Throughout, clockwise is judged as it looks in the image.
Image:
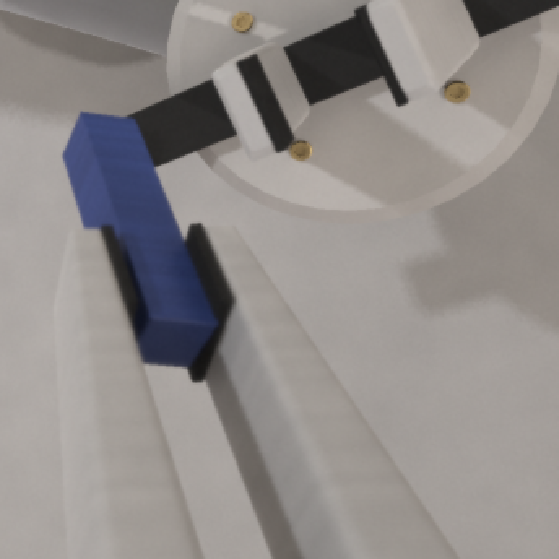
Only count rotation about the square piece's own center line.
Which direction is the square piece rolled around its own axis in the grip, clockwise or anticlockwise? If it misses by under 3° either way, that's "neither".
clockwise

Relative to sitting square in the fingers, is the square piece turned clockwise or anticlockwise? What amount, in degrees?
clockwise, 11°
